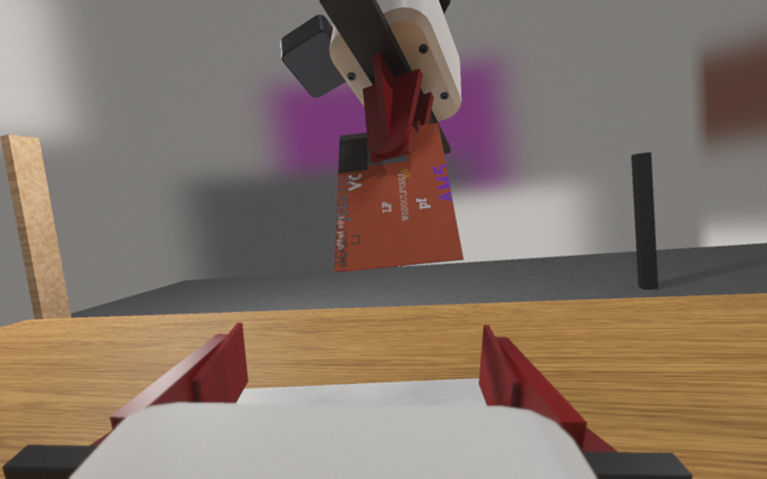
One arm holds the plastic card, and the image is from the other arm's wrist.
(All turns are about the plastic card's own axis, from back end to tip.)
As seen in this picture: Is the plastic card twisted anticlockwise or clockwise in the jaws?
Clockwise

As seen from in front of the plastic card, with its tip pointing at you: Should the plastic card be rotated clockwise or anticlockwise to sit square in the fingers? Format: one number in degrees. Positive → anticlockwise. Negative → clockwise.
20
